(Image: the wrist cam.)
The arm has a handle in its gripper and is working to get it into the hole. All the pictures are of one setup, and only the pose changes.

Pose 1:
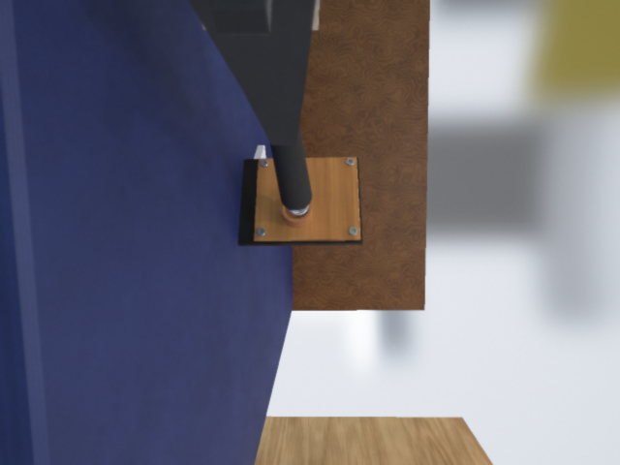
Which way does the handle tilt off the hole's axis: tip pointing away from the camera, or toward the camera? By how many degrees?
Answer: toward, 6°
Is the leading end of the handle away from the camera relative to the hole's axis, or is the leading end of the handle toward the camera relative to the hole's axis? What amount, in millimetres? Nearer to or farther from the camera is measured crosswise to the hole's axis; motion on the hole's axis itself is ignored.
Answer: toward, 4 mm
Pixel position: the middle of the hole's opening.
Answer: (296, 207)

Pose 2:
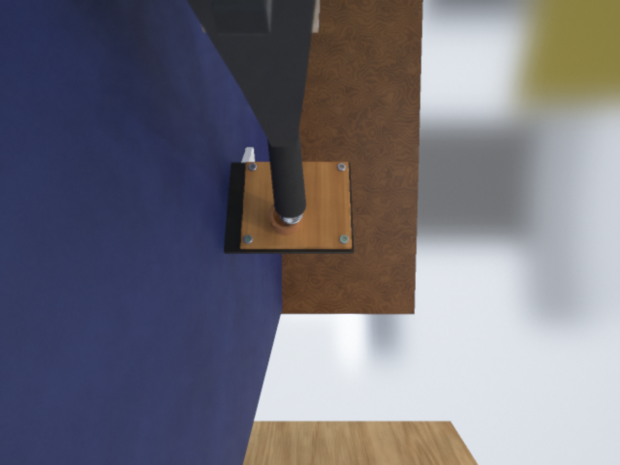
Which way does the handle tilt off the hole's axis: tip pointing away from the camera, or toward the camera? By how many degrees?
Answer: toward, 10°
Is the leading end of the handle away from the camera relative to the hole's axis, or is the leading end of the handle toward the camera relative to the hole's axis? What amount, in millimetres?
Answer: toward, 3 mm
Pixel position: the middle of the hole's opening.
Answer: (284, 214)

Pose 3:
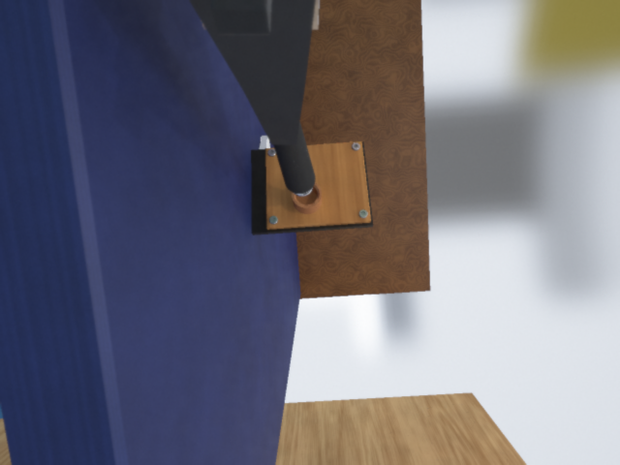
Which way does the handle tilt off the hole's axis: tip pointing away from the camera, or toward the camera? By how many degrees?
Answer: away, 1°
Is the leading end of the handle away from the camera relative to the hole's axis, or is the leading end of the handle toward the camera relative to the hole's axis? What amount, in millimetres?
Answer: toward, 1 mm
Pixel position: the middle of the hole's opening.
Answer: (306, 193)

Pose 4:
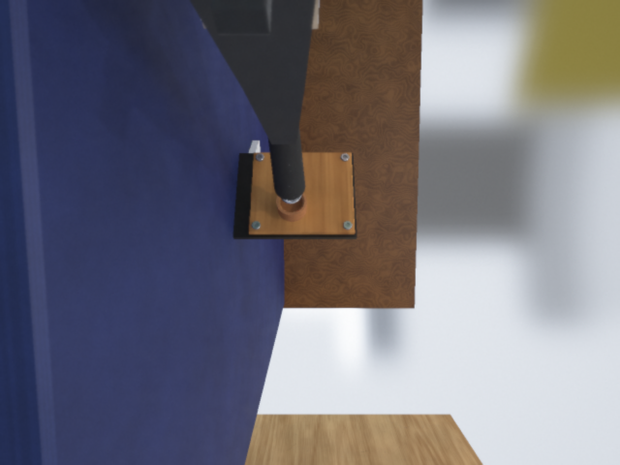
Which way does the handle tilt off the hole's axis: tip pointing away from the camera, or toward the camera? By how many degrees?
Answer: 0°
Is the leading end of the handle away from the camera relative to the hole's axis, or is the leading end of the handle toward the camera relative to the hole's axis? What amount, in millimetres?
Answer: 0 mm
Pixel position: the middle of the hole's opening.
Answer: (291, 200)

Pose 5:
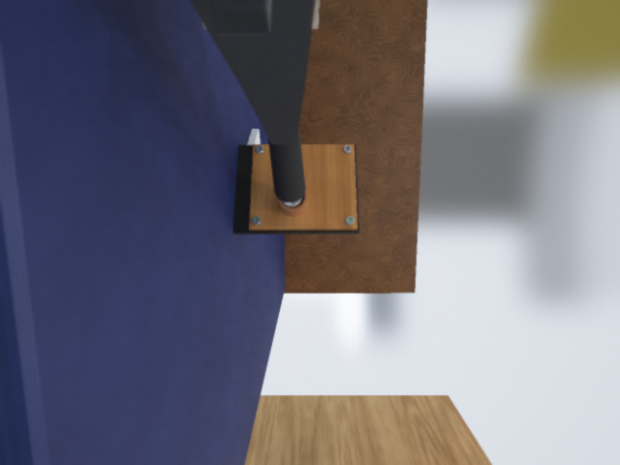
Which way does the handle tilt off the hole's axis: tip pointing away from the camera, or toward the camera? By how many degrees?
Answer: toward, 5°
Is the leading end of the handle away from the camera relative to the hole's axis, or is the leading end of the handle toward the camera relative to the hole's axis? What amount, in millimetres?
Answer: toward, 2 mm
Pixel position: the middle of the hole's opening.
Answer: (292, 196)

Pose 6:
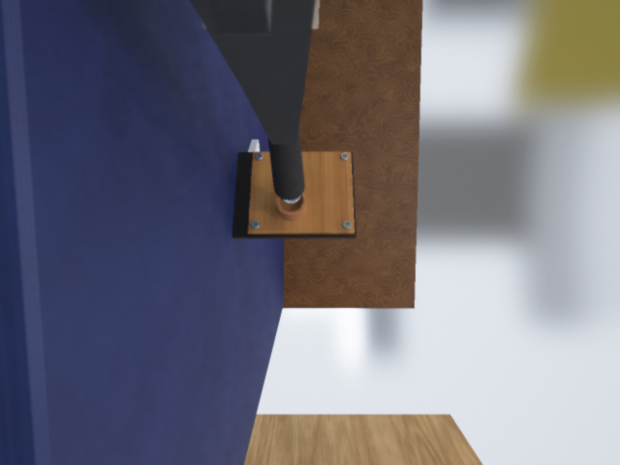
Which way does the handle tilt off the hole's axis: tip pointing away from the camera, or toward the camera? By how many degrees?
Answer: 0°
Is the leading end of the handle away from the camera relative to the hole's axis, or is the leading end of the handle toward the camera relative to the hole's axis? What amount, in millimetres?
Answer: 0 mm
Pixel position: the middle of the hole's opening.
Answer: (290, 200)

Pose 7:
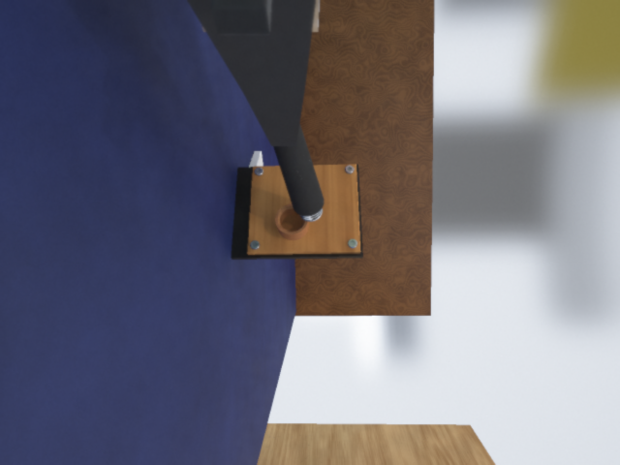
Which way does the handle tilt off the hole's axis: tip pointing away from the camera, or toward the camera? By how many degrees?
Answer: toward, 11°
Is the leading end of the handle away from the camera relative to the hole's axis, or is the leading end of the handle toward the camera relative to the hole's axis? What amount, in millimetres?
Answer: away, 2 mm
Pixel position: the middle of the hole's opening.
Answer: (291, 218)

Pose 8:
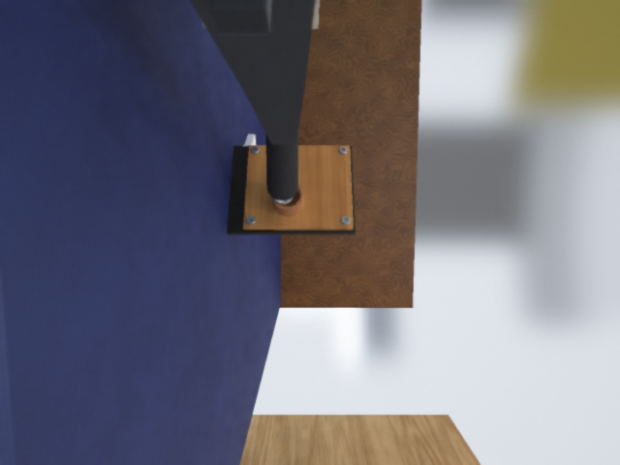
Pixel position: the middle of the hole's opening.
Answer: (287, 194)
